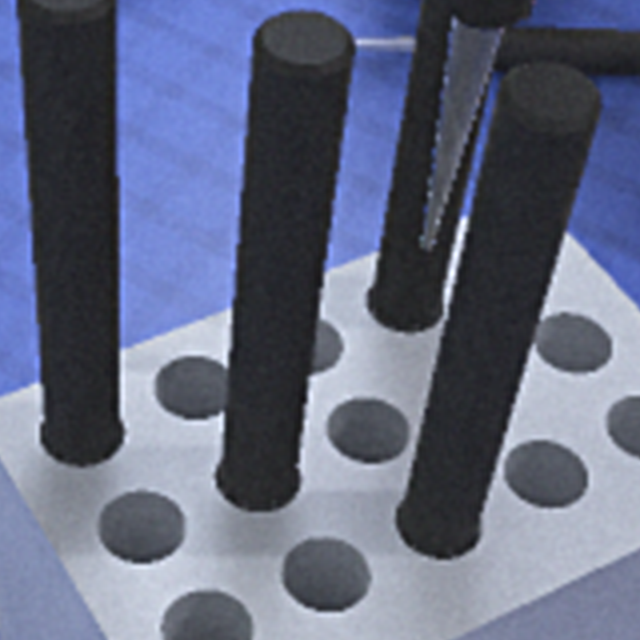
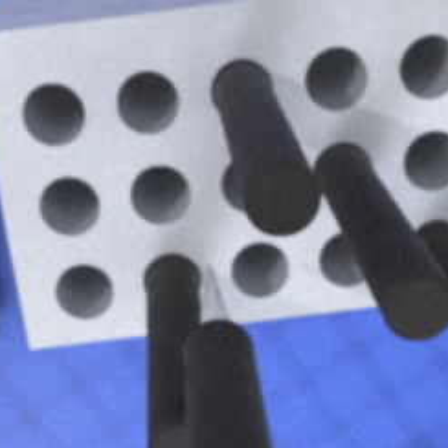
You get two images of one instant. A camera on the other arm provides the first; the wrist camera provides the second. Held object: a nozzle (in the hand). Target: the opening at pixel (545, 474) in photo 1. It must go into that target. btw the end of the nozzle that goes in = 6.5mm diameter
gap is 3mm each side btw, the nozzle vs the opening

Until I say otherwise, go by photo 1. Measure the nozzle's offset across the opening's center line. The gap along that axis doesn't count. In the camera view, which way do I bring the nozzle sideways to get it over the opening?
To the right

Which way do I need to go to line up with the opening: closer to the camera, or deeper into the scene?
Closer to the camera.

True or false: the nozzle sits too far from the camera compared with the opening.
True
